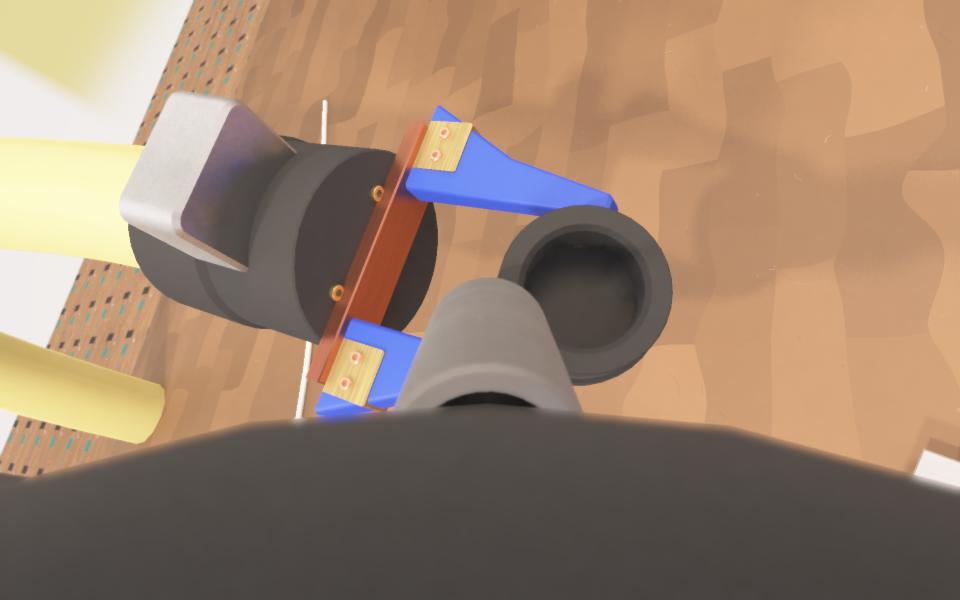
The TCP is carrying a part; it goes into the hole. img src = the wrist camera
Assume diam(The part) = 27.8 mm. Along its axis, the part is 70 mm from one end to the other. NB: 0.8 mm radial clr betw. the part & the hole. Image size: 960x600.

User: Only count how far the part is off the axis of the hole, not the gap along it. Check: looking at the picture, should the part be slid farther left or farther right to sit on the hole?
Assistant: Farther right

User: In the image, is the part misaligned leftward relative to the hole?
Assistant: Yes

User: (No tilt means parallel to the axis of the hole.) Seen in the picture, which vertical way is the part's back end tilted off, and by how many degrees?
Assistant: Down, 21°

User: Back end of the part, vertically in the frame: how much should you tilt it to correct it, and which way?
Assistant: 21°, up

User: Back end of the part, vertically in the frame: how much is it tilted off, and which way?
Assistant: 21°, down

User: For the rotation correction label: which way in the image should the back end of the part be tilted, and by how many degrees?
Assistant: Left, 2°

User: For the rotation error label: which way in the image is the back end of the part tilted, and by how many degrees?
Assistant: Right, 2°

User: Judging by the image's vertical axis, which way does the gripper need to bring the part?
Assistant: Up

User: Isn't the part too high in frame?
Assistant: No
